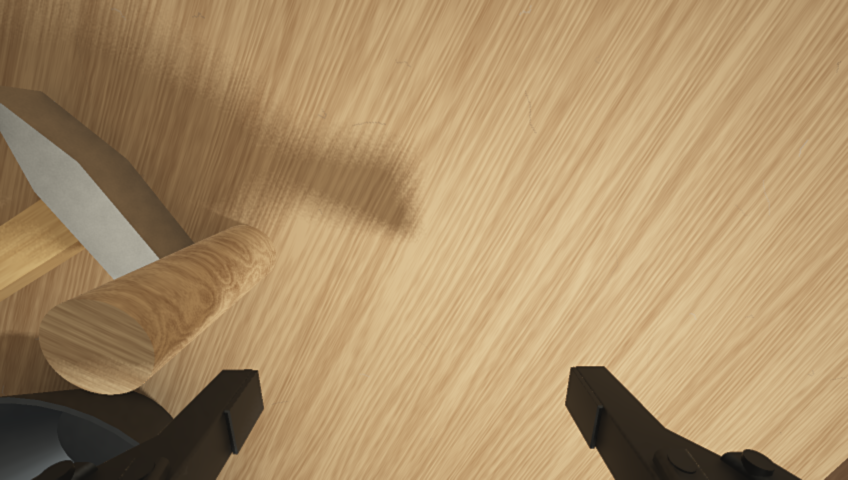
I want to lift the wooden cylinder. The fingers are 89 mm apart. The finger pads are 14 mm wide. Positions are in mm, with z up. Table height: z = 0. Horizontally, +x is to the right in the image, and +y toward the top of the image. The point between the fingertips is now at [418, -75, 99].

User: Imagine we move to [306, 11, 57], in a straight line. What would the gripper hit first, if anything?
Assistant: The wooden cylinder

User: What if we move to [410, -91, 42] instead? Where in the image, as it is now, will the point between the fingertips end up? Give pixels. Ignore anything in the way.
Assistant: [399, 329]

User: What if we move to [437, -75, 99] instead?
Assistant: [479, 386]

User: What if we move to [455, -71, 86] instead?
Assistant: [528, 348]

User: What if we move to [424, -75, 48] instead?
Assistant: [428, 305]
